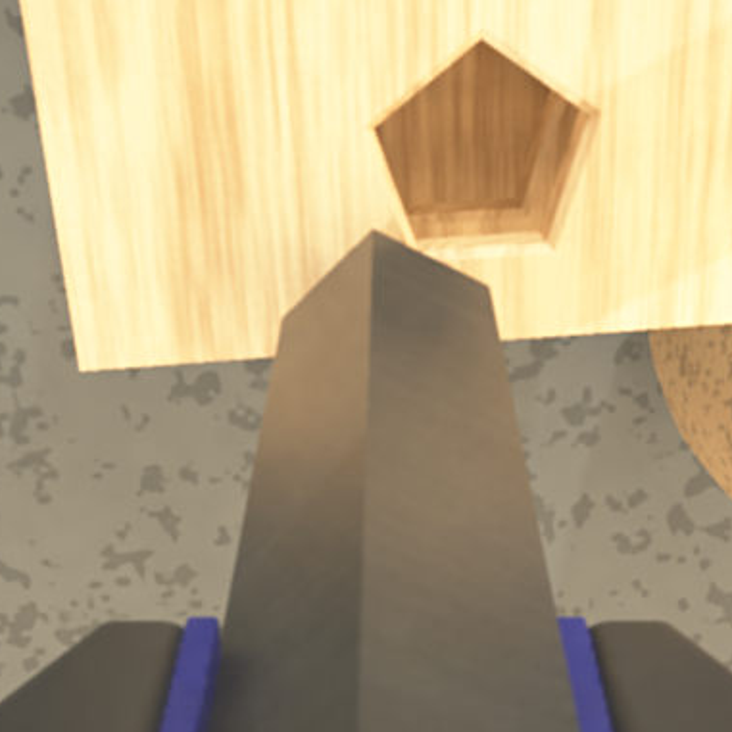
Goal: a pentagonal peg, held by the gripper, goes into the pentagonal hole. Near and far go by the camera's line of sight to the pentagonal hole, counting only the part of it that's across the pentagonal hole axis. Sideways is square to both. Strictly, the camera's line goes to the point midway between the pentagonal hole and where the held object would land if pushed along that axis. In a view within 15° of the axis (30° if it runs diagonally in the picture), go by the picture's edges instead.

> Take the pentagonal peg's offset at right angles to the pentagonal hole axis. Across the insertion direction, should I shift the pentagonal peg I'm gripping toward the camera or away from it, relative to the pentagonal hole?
I should shift it toward the camera.
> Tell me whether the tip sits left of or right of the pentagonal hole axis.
Left
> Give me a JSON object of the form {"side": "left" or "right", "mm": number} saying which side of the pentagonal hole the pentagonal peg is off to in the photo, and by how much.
{"side": "left", "mm": 17.1}
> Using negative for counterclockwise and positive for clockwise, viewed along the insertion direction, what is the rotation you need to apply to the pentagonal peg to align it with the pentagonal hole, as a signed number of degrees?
+7°
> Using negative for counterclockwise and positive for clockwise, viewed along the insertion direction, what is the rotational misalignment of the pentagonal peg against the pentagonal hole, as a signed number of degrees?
-7°
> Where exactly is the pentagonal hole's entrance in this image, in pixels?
(483, 159)
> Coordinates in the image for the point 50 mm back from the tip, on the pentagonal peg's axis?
(392, 564)
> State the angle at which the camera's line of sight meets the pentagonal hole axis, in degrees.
16°
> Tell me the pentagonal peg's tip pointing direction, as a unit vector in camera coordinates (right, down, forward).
[0.00, -0.49, 0.87]
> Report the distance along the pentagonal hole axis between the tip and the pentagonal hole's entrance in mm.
3.4 mm
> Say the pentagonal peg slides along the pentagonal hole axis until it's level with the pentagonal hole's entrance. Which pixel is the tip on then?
(387, 319)
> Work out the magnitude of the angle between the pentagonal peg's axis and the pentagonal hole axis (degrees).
6°
